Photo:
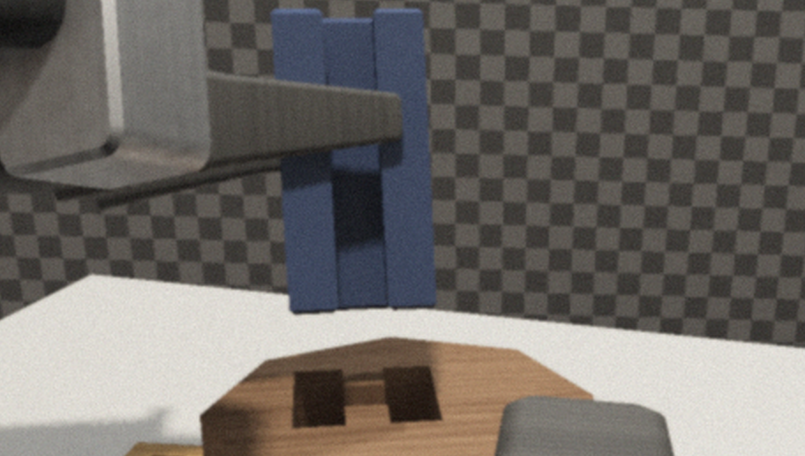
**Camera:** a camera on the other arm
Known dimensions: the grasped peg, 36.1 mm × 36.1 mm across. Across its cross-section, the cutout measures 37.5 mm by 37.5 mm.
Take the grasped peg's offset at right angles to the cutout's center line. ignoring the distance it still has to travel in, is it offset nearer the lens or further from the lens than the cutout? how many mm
further from the lens, 6 mm

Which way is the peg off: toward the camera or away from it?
Away from the camera, 6 mm.

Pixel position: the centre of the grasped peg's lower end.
[362, 309]

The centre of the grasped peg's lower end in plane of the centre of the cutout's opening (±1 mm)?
No

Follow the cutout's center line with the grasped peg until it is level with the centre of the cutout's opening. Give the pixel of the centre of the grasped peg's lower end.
[364, 385]

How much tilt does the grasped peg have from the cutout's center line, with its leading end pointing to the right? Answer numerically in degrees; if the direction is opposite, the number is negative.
+1

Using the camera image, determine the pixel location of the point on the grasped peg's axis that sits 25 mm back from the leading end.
[356, 212]

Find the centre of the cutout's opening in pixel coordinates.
[365, 395]

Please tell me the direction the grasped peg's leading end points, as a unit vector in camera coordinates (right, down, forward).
[0.04, 0.99, 0.11]

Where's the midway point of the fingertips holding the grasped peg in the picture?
[397, 126]

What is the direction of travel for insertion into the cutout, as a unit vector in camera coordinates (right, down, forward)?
[-0.02, 0.92, 0.38]

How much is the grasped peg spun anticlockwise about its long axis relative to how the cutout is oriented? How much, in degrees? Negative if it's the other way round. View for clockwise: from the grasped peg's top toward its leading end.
0

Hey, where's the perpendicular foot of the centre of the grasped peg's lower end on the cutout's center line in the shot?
[362, 317]

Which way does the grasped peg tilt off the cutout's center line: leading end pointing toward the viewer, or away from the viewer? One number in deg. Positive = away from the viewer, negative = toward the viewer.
-17
